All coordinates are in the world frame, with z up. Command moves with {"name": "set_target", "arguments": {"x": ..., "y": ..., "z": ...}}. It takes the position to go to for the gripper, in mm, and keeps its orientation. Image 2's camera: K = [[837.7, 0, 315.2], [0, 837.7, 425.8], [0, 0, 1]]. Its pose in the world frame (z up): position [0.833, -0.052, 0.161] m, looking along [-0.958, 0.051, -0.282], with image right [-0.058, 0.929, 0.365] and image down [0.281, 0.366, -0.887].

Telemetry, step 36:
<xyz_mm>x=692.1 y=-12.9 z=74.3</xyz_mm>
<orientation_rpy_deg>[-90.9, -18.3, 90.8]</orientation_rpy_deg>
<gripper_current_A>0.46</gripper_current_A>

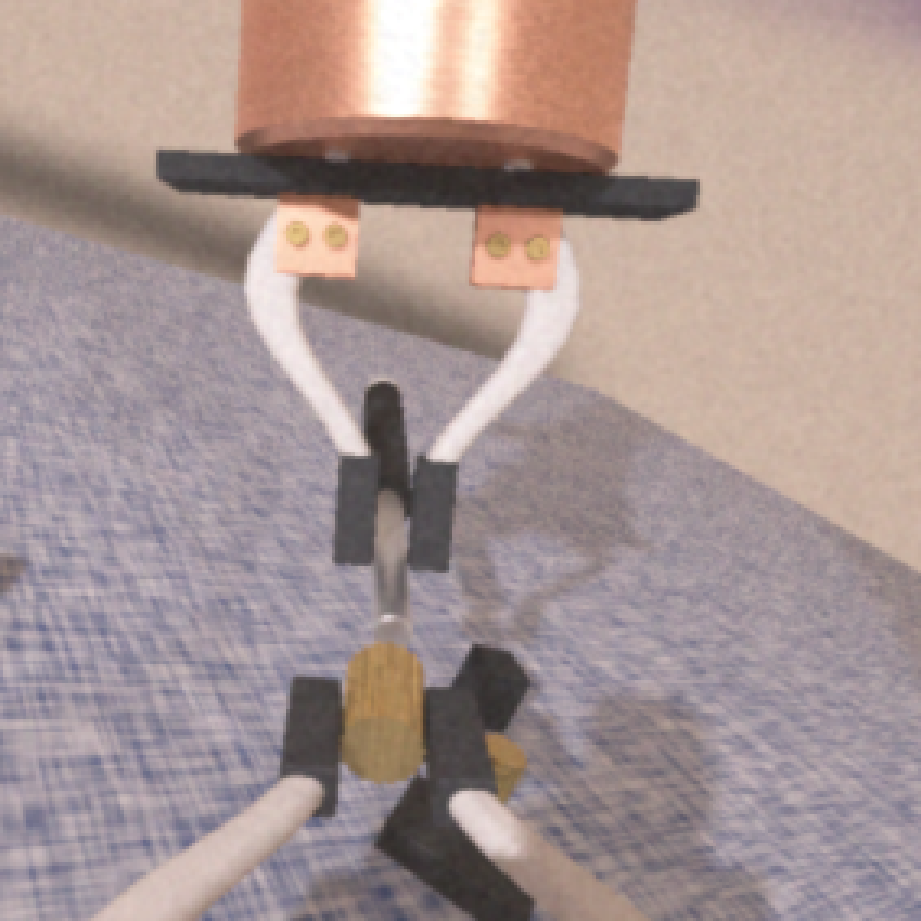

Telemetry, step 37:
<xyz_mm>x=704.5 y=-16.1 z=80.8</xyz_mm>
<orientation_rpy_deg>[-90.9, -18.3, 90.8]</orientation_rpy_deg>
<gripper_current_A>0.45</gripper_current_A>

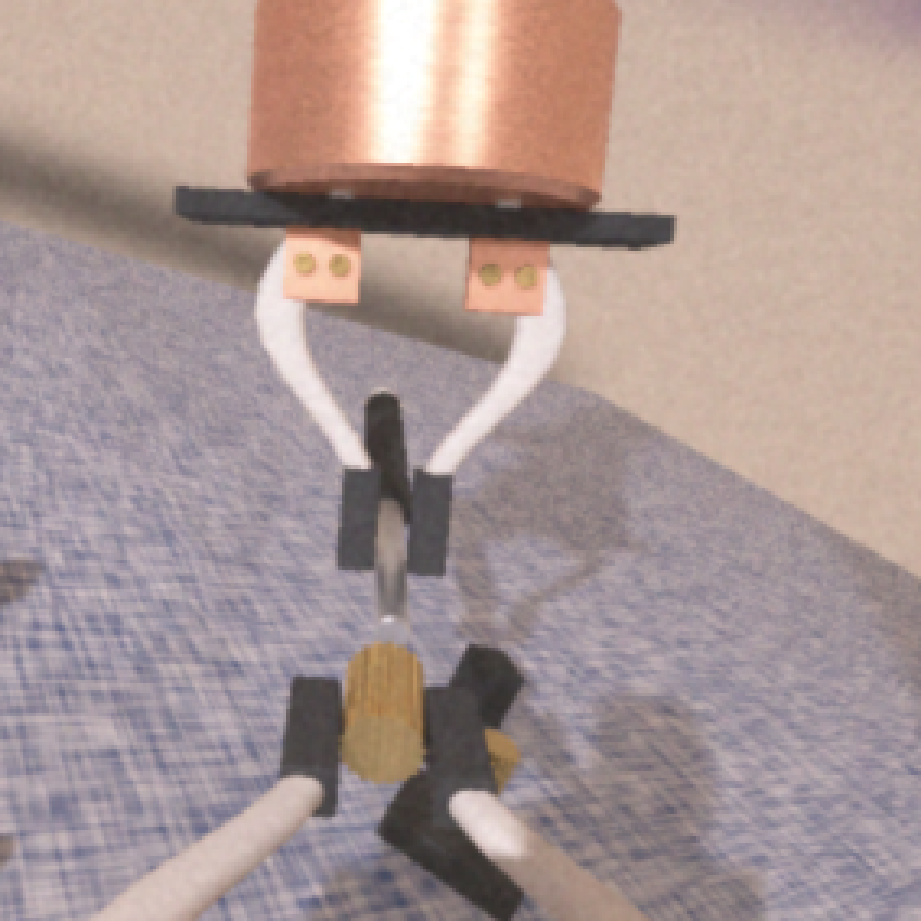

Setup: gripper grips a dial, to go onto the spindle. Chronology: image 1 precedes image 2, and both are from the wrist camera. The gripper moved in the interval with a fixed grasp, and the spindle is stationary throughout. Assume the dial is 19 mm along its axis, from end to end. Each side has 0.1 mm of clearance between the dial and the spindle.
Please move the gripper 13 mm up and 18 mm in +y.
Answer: {"name": "set_target", "arguments": {"x": 704.5, "y": 1.9, "z": 93.8}}
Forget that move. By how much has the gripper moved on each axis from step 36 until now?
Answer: x=12.4 y=-3.2 z=6.5
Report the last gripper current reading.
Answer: 0.45 A
